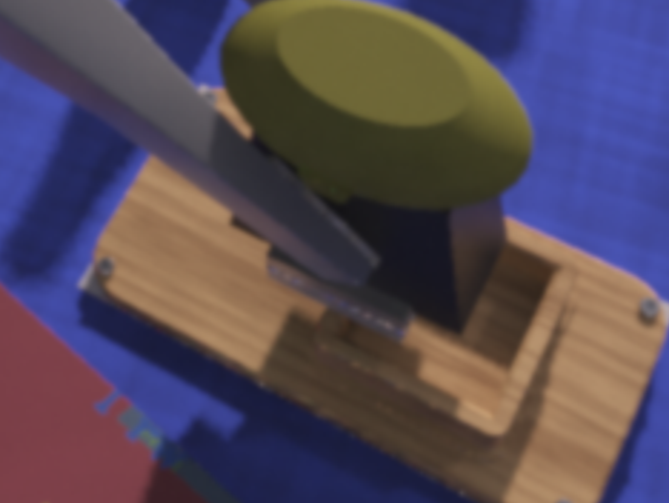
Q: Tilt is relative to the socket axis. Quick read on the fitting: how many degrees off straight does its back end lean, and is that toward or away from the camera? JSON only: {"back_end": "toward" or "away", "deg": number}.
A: {"back_end": "away", "deg": 3}

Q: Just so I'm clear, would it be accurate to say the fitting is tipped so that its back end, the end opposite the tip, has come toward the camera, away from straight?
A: No

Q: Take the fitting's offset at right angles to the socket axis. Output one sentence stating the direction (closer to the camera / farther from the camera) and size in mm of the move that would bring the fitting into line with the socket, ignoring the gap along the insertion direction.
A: Move it 6.8 mm closer to the camera.

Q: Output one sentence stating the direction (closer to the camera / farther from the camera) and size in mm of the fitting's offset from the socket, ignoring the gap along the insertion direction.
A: The fitting is 6.8 mm farther from the camera.

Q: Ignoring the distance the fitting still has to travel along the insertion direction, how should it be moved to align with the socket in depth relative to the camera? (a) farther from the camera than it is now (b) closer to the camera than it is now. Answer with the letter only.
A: b

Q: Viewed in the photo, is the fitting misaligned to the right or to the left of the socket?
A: Left
